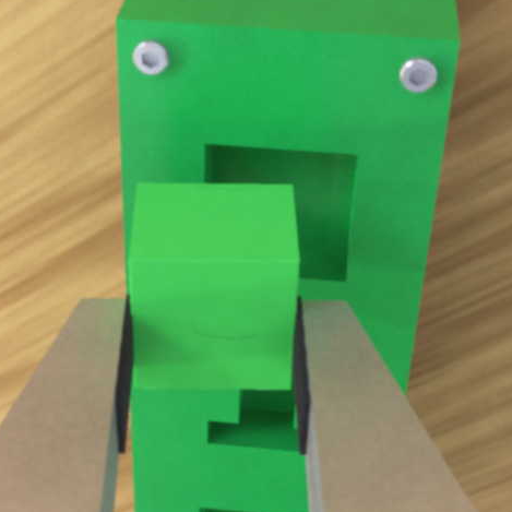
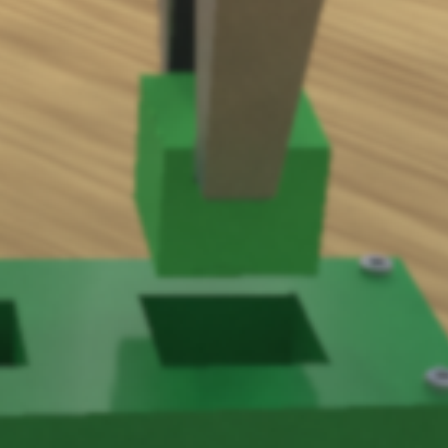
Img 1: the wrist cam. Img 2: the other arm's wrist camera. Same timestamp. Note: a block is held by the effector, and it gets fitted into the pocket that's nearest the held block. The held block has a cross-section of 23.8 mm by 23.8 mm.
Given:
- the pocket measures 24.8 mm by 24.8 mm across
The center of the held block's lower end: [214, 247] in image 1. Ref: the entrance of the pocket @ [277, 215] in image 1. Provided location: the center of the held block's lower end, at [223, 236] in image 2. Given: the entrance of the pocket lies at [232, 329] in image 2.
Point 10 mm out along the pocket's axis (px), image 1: [273, 248]
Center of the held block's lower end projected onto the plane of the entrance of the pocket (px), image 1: [221, 212]
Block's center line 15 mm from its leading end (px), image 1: [213, 303]
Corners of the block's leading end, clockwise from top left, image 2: [132, 199], [286, 197], [318, 276], [156, 279]
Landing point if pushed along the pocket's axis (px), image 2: [219, 302]
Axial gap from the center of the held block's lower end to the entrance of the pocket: 10.7 mm
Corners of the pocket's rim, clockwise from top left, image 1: [204, 143], [359, 154], [346, 282], [203, 270]
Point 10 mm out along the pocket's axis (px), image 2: [236, 266]
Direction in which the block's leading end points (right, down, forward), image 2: [-0.12, 0.81, 0.57]
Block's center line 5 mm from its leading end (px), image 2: [226, 207]

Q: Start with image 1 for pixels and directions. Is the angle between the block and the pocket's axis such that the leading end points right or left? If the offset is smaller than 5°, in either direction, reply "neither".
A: Left

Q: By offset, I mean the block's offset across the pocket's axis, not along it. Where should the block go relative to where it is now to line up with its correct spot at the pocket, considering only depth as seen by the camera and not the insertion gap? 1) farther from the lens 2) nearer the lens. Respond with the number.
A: 2

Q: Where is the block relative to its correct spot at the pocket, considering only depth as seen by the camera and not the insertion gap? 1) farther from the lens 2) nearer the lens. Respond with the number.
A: 1

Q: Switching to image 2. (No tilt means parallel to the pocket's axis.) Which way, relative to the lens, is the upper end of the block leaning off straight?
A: Toward the lens
